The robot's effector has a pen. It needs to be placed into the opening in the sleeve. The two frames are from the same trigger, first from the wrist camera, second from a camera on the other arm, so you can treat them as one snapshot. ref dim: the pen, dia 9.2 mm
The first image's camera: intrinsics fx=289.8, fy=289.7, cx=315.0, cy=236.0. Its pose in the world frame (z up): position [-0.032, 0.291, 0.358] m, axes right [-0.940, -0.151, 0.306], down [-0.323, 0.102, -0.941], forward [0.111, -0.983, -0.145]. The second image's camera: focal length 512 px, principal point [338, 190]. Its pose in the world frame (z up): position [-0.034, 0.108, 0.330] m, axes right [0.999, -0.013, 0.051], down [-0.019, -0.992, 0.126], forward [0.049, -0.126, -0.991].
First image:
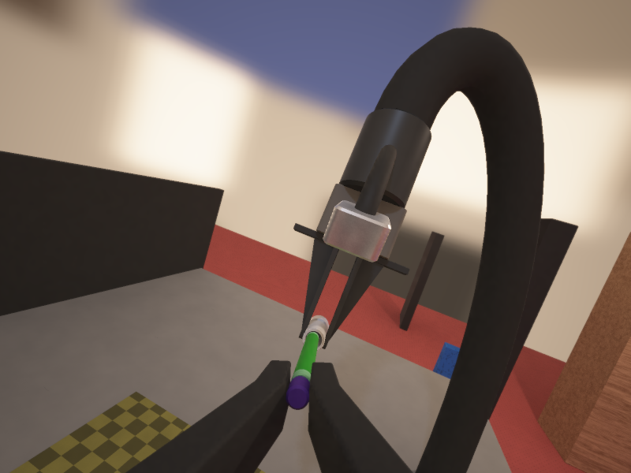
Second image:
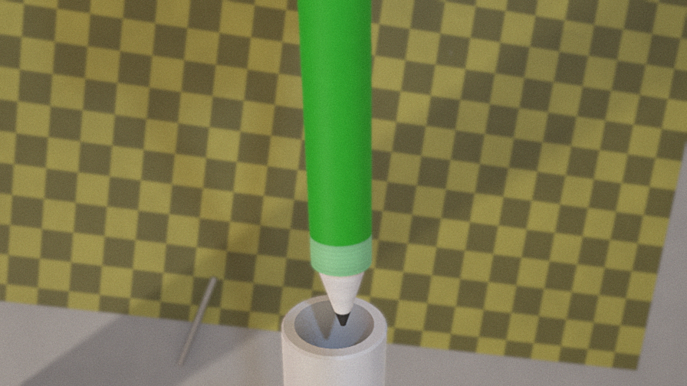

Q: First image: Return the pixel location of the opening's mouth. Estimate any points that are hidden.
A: [313, 339]
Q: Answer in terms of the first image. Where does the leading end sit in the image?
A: [313, 334]
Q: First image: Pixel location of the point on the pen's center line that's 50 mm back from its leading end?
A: [309, 351]
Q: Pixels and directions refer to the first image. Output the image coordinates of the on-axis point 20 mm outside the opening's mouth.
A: [311, 345]
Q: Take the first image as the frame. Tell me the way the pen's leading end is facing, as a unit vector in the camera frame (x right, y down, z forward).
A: [0.05, 0.13, 0.99]
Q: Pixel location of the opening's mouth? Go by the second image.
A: [334, 322]
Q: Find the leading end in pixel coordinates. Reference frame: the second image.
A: [343, 324]
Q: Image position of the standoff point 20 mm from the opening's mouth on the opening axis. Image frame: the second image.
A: [333, 213]
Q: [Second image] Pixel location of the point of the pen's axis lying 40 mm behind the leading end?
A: [336, 68]
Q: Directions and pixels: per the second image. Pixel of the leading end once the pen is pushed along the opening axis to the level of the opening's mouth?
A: [343, 337]
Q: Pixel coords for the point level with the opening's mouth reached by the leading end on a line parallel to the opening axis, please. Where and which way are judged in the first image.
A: [313, 334]
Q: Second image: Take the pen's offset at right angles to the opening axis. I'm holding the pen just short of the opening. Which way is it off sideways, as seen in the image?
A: Right.
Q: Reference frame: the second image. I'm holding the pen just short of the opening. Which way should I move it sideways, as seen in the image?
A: Left.
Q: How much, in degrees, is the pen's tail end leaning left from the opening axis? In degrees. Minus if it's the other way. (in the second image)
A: 1
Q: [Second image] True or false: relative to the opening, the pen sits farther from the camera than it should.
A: False
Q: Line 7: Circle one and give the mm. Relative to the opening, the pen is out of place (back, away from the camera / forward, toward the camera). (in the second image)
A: Forward, toward the camera, 4 mm
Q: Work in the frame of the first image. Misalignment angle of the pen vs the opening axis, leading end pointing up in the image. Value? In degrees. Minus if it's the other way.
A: 0
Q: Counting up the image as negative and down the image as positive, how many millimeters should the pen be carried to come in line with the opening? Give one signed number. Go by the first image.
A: +4 mm
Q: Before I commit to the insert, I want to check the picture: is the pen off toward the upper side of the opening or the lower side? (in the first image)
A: It's off toward the upper side in the picture.
